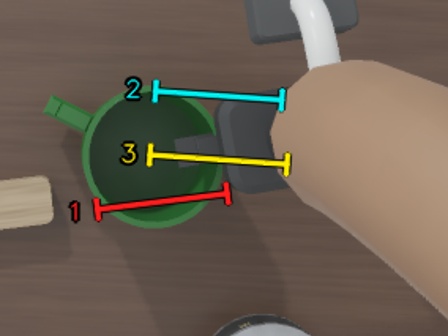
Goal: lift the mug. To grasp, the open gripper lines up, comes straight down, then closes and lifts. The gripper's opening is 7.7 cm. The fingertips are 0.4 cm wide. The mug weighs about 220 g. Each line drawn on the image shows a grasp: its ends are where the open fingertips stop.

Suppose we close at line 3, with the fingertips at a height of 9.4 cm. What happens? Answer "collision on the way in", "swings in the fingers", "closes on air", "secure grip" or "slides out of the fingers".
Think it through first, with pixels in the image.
Open fingertips: (150, 154) and (286, 164)
Way in: clear.
Between the pads: nothing. They close 0.8 cm short of it.
Answer: closes on air
